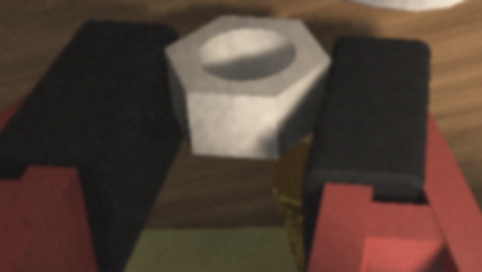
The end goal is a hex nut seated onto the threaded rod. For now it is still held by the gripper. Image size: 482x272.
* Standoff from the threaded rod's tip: 9.3 mm
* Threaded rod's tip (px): (308, 170)
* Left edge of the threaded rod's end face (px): (271, 182)
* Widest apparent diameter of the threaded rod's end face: 77 px
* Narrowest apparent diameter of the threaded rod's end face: 60 px

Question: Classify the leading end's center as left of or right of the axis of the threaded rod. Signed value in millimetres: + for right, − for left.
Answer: -3.9
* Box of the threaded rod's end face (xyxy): [271, 140, 346, 202]
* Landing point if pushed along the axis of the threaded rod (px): (269, 174)
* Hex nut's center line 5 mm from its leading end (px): (248, 70)

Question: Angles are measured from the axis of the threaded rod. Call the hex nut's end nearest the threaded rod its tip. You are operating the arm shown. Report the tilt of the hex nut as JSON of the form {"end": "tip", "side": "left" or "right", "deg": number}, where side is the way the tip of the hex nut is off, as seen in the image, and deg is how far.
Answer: {"end": "tip", "side": "left", "deg": 10}

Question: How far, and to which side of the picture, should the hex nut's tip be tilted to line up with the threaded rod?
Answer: 10° to the right
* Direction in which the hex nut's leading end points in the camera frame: [-0.06, 0.87, 0.50]

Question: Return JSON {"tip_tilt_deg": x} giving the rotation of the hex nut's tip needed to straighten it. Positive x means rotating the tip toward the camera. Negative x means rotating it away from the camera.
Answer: {"tip_tilt_deg": -11}

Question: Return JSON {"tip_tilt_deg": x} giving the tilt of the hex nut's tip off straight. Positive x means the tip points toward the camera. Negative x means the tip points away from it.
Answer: {"tip_tilt_deg": 11}
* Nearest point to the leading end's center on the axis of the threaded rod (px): (293, 111)
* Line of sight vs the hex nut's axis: 53°
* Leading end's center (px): (251, 114)
